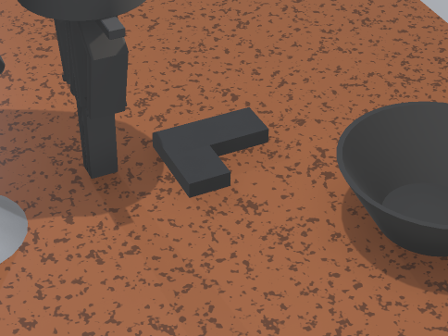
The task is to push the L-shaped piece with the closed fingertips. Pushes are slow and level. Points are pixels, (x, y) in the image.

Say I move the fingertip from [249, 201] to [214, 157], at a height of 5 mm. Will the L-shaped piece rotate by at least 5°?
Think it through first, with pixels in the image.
In the image, it goes mostly up.
The center of mass is at [207, 147].
The push's line passes through the center of mass.
Pushing up, through the center of mass, slides it with almost no turn.
Answer: No
